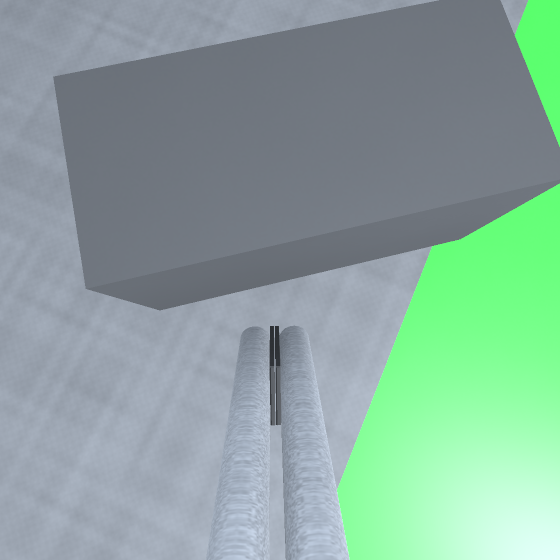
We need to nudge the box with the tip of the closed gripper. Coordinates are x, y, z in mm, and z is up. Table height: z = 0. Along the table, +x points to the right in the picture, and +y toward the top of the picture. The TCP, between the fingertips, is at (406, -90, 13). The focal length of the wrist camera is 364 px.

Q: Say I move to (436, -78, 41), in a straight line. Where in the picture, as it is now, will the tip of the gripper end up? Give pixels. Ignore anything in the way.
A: (412, 300)

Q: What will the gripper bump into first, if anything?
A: Nothing
